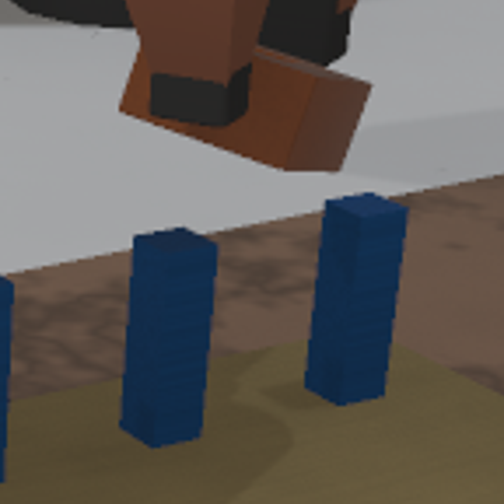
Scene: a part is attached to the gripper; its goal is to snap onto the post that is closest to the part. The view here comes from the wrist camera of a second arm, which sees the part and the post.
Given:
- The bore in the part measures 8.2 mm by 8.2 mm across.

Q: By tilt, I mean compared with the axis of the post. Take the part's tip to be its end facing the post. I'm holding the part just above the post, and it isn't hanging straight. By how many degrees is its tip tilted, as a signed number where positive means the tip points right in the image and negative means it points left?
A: -14.8°
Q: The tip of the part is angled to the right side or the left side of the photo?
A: It is angled to the left side.
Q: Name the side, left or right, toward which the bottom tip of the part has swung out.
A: left
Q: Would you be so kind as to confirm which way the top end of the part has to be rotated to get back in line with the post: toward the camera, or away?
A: Toward
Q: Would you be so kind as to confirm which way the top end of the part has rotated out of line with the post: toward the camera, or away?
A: Away
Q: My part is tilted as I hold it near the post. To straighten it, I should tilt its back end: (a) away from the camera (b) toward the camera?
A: b
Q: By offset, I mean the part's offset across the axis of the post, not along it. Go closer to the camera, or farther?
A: Farther.
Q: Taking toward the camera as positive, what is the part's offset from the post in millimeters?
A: 7 mm
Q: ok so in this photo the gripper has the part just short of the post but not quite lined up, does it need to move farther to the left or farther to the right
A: farther to the left
